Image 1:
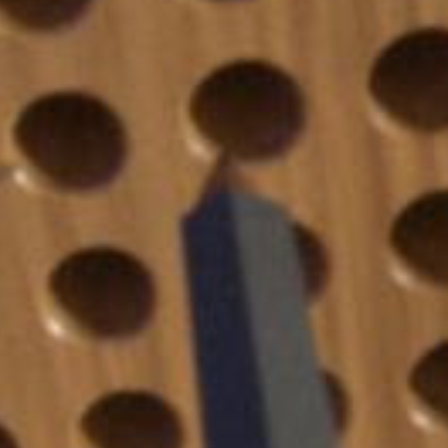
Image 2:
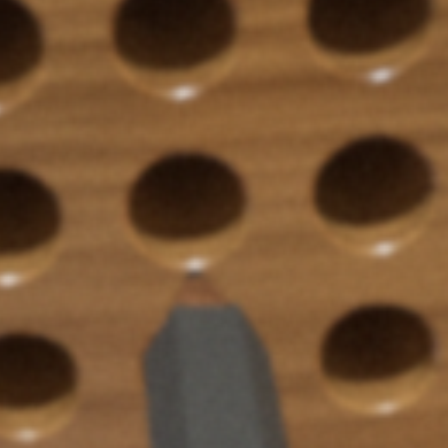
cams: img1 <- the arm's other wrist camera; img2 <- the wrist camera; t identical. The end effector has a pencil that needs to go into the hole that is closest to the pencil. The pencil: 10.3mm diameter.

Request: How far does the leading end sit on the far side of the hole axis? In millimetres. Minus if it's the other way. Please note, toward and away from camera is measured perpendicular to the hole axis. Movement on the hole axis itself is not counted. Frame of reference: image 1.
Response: 0.0
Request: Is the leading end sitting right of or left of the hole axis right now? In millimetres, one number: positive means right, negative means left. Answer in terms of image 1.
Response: -2.7
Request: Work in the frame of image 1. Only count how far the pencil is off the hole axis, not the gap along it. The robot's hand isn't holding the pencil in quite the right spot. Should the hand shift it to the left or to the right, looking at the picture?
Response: It should shift it to the right.
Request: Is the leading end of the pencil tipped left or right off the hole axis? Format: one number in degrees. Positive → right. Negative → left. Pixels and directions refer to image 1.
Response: 0
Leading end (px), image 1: [222, 157]
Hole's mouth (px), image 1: [245, 115]
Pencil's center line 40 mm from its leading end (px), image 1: [262, 415]
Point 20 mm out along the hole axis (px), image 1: [265, 217]
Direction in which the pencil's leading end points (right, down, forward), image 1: [0.02, -0.45, 0.89]
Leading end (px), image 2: [194, 273]
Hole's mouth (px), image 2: [187, 210]
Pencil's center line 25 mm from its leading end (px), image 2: [215, 418]
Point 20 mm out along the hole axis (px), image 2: [200, 310]
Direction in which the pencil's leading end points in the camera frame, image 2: [0.01, -0.45, 0.90]
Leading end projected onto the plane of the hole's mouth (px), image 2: [190, 236]
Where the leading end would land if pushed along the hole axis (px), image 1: [216, 120]
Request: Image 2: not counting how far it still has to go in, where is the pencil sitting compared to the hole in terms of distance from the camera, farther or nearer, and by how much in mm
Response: farther, 2.7 mm
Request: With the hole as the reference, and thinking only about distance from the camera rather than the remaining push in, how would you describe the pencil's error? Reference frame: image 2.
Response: Further from the camera than the target
